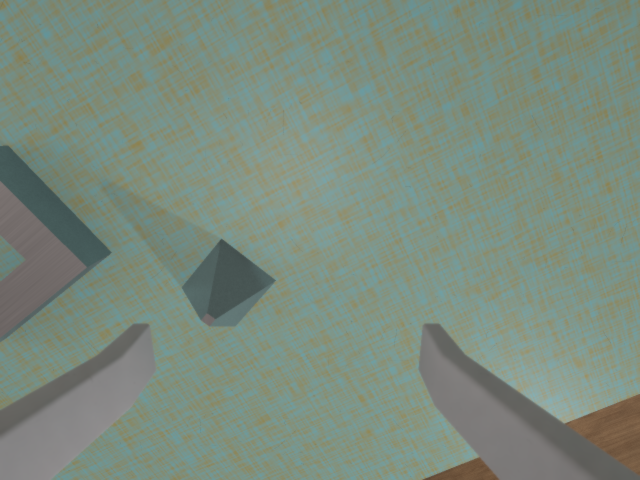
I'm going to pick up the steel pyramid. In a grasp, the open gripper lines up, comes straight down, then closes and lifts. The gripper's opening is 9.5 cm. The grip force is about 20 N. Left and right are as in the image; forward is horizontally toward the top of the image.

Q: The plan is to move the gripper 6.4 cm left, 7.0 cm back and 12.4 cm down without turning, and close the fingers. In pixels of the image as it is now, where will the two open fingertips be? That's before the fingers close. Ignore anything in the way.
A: [150, 335] and [279, 335]

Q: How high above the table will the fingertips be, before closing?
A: 3.4 cm

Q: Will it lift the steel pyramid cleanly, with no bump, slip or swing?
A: No

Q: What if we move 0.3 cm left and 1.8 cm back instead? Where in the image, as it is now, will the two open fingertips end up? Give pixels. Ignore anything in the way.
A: [150, 390] and [407, 389]

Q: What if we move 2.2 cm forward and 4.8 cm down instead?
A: [191, 247] and [395, 247]

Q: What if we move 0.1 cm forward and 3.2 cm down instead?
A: [183, 305] and [400, 305]

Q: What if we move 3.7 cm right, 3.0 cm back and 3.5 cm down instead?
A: [271, 361] and [473, 361]

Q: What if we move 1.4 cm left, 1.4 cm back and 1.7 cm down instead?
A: [141, 355] and [372, 355]

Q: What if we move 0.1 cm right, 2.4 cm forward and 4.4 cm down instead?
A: [191, 246] and [400, 246]

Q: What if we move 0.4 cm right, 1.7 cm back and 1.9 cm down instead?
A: [186, 357] and [413, 357]
